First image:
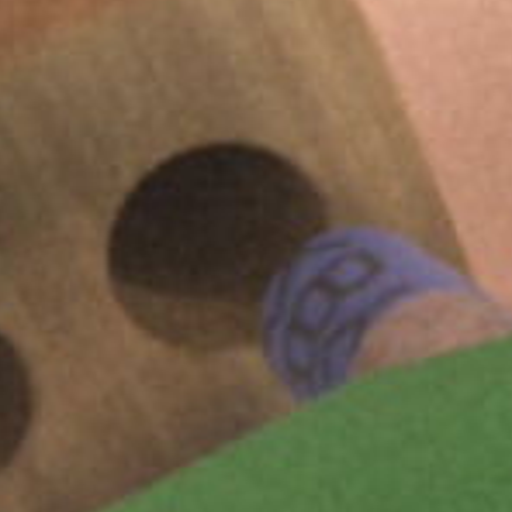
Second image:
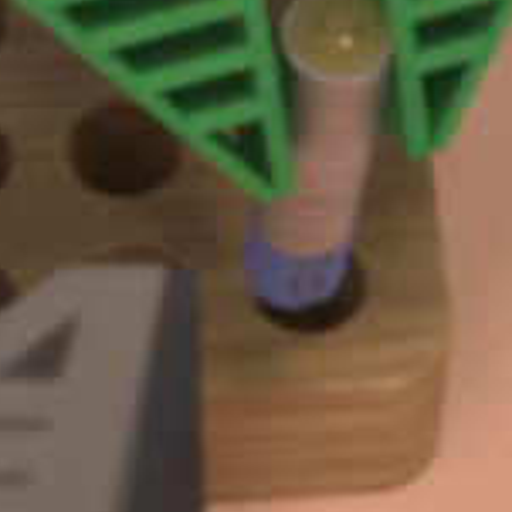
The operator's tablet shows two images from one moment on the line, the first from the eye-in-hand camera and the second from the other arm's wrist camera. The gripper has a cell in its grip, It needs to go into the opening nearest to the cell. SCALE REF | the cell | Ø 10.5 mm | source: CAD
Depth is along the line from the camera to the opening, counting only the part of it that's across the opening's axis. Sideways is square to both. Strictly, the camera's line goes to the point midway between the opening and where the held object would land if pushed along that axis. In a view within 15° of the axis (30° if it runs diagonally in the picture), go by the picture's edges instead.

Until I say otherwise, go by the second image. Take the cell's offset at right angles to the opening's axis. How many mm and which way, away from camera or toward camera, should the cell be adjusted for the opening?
3.4 mm away from the camera.
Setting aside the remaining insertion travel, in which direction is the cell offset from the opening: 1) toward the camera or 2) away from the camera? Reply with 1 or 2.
1
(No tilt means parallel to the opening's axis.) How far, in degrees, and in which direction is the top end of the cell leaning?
5° to the right
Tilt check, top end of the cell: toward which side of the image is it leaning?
Right
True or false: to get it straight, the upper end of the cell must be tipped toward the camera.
False
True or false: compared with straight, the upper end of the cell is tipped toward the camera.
True
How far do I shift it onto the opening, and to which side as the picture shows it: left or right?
1.7 mm to the right
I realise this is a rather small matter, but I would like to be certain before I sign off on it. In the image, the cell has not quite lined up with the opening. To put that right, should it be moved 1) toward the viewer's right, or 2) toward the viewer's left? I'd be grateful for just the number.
1
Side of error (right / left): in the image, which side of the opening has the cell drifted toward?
Left
